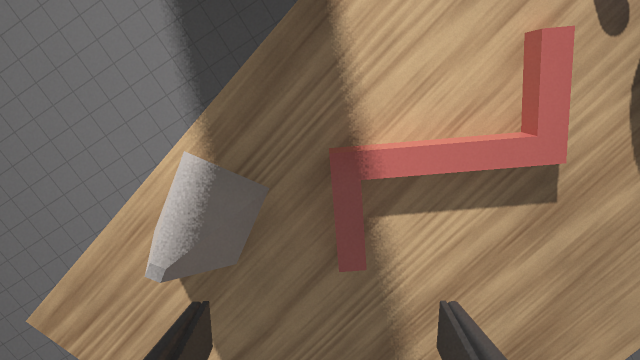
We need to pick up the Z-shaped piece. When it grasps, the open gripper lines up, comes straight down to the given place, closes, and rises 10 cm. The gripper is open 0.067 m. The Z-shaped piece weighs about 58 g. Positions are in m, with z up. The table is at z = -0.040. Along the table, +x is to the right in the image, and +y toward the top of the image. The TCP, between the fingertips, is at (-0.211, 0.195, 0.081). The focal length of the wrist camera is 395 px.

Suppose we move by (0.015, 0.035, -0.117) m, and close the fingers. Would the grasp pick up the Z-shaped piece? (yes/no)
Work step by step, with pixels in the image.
Open fingertips: (290, 145) and (409, 145)
Their height above the table: 0.004 m
Way in: a finger hits the Z-shaped piece at (415, 146).
Answer: no
